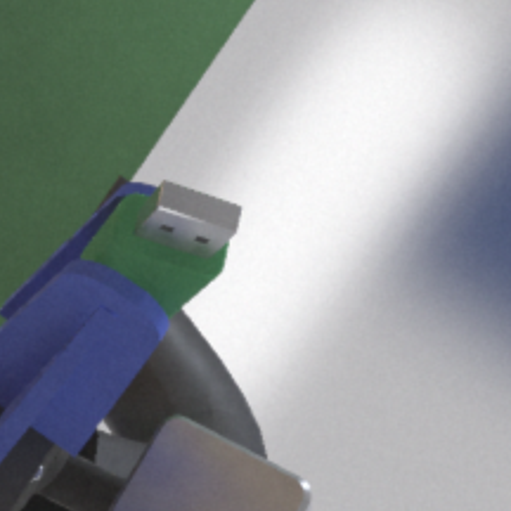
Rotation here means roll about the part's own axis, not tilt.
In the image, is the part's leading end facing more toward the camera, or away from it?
toward
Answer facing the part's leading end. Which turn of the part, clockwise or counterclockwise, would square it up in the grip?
clockwise
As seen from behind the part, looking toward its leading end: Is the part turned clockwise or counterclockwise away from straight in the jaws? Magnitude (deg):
18.4° clockwise
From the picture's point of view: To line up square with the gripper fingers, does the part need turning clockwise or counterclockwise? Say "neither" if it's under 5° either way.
clockwise
